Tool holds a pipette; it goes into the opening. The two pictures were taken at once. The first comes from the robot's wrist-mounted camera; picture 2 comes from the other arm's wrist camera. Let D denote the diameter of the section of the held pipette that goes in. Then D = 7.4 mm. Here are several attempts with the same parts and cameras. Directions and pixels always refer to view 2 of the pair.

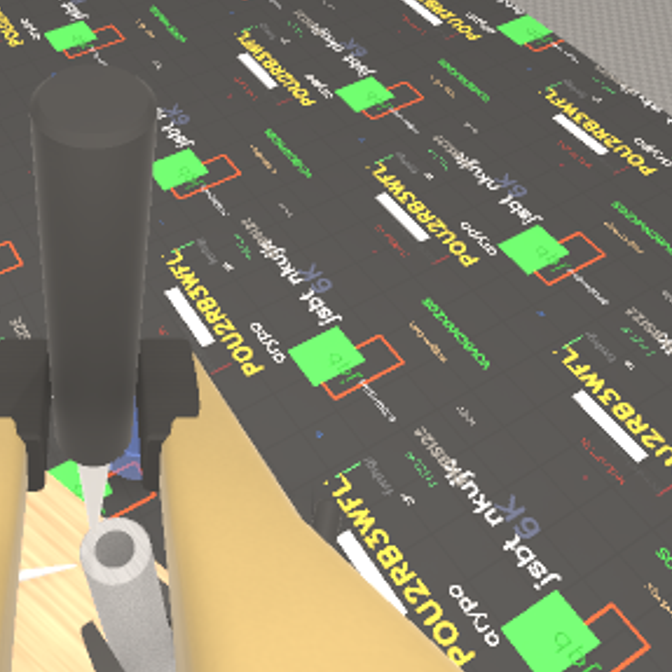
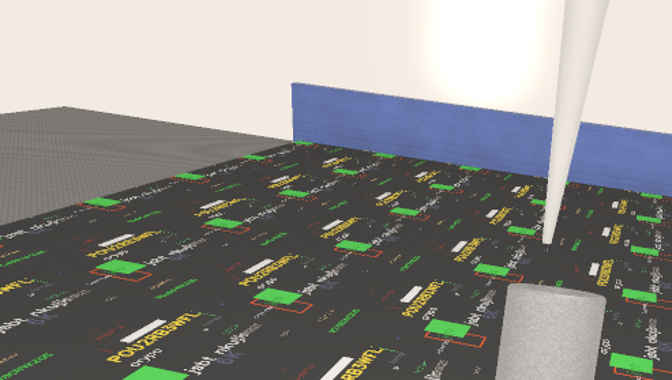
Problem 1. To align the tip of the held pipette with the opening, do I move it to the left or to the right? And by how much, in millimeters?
Right, 3 mm

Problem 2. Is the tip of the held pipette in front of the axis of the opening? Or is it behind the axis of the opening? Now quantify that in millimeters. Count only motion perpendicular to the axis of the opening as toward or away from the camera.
Behind, 2 mm

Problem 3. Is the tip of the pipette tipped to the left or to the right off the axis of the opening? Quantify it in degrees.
Left, 1.6°

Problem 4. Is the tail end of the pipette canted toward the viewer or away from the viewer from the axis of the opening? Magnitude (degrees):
Toward, 14.6°
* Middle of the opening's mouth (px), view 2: (557, 290)
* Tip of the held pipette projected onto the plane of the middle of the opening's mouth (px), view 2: (540, 286)

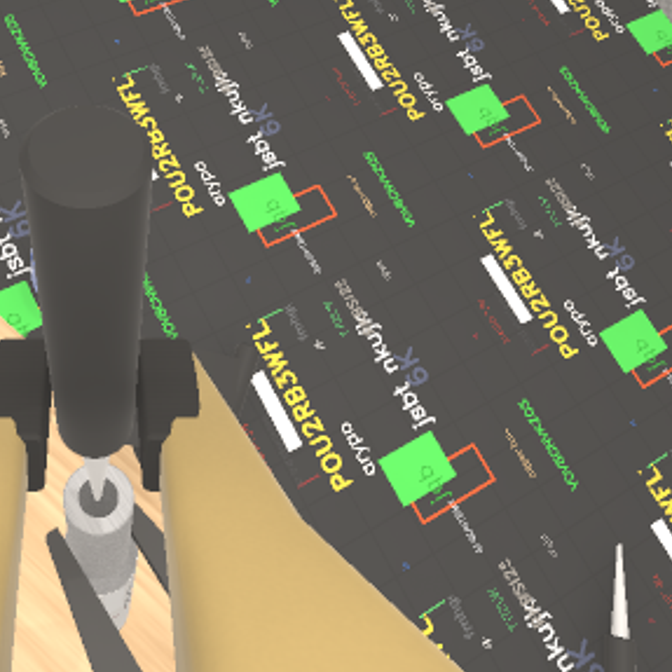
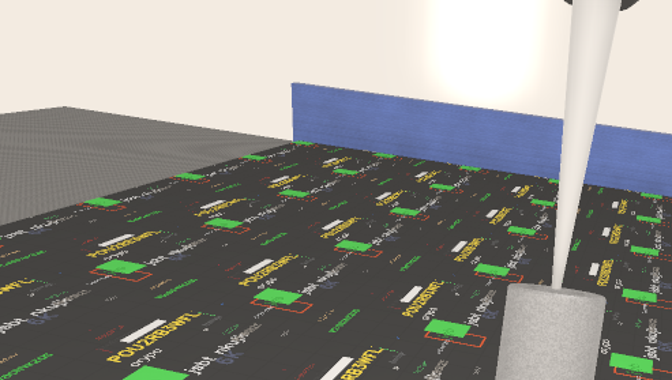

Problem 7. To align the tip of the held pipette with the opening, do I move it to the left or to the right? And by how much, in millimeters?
0 mm

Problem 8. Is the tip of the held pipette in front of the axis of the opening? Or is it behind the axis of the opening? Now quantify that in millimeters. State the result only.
0 mm

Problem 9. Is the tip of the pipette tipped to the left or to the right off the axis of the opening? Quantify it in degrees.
Right, 0.2°

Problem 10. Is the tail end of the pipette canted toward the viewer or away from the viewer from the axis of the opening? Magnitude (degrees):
Away, 0.1°
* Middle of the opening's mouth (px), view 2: (557, 290)
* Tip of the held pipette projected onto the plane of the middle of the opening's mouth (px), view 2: (555, 289)
